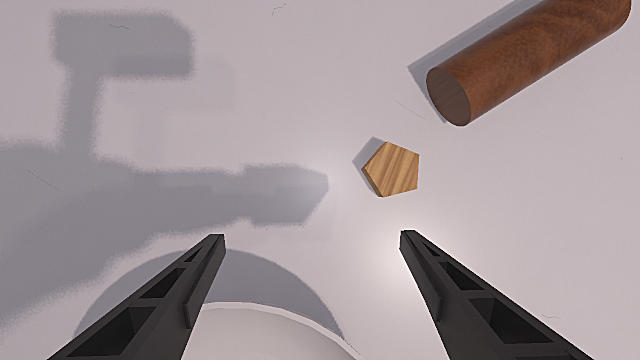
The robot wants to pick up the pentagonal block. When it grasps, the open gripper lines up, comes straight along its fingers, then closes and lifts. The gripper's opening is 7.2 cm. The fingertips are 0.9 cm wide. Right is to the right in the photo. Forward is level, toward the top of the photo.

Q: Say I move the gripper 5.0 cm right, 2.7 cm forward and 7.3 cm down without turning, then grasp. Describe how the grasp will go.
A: It's held firmly, and lifts cleanly.

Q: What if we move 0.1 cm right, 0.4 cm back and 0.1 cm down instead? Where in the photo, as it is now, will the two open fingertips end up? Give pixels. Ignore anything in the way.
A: (229, 253) and (402, 249)

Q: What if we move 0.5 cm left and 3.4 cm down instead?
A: (232, 231) and (371, 228)

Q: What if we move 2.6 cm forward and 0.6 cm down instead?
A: (229, 180) and (395, 177)
